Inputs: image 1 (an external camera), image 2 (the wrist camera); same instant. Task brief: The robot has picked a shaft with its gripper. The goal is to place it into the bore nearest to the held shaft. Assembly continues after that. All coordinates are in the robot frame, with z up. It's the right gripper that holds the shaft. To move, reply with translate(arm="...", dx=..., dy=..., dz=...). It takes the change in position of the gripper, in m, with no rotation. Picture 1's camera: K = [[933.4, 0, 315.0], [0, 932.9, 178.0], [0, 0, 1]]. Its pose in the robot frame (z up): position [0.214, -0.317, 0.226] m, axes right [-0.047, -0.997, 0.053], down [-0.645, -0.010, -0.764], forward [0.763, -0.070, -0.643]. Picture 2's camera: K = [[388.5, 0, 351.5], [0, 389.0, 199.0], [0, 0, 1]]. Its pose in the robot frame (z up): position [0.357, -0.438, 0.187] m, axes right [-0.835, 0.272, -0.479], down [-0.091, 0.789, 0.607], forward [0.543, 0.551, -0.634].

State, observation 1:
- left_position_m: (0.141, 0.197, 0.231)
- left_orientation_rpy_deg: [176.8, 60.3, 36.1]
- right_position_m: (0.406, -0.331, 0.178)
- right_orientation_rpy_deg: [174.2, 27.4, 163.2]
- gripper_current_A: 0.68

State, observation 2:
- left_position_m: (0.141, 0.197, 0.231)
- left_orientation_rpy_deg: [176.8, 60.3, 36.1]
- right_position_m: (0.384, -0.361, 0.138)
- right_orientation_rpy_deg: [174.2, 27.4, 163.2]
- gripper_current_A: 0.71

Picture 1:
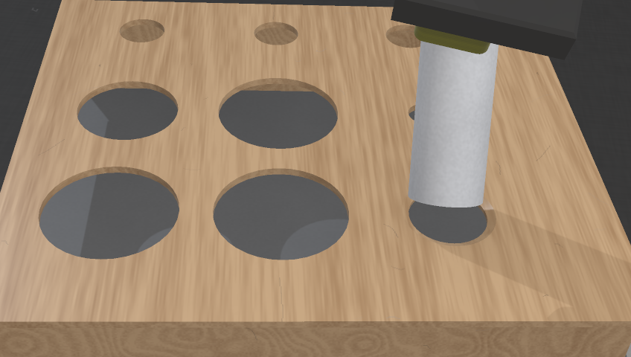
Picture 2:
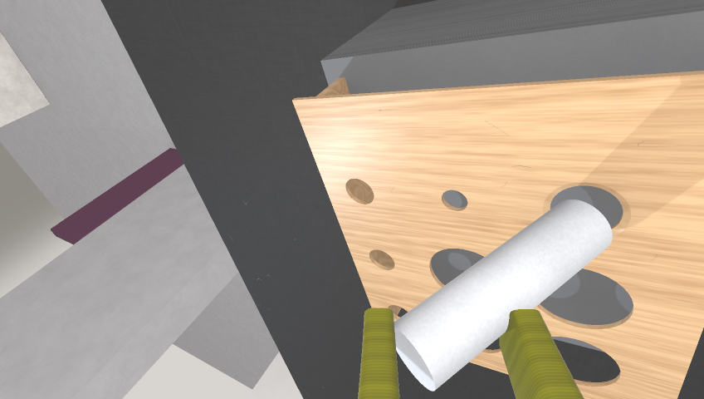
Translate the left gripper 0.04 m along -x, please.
translate(arm="left", dx=-0.040, dy=0.000, dz=0.000)
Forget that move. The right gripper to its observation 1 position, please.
translate(arm="right", dx=0.022, dy=0.030, dz=0.040)
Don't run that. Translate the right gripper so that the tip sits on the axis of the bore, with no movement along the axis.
translate(arm="right", dx=0.000, dy=-0.001, dz=0.000)
